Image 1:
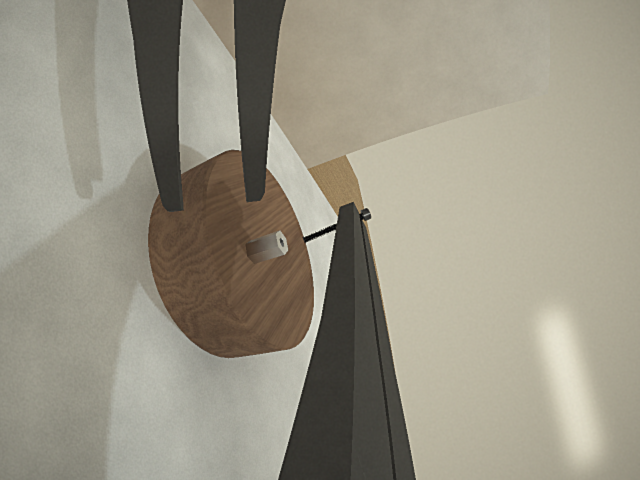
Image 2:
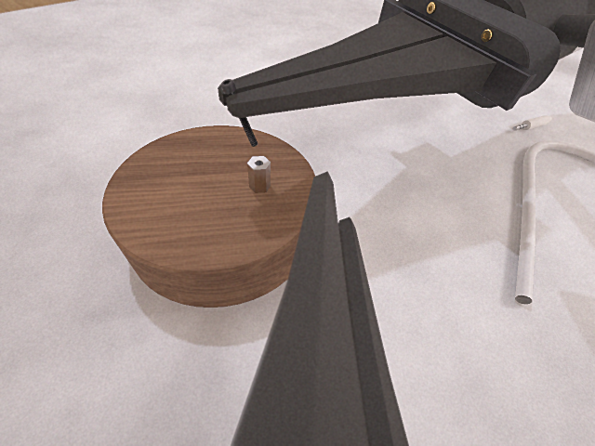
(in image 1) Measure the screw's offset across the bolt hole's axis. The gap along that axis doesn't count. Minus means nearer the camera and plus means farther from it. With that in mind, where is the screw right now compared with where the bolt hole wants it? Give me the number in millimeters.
+1.7 mm

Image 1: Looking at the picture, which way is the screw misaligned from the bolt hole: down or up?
Down

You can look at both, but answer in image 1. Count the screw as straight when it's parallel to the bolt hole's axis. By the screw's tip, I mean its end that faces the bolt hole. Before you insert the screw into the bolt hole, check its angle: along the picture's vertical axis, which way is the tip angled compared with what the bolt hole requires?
Down

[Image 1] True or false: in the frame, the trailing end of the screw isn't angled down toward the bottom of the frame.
True

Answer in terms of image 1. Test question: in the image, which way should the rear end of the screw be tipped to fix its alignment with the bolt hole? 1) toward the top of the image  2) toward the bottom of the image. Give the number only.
2

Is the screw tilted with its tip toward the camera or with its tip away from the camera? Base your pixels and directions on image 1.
It's tilted 17° with its tip toward the camera.
